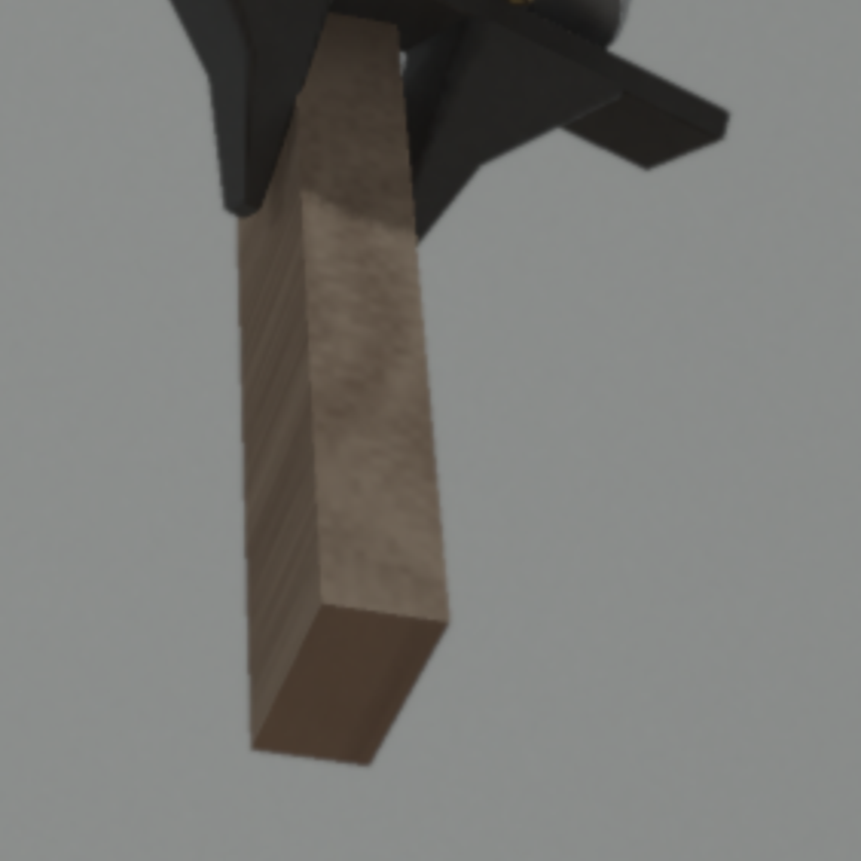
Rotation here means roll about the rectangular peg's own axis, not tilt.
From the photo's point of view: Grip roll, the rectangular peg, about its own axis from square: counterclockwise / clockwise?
Counterclockwise
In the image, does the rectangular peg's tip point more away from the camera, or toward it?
Toward
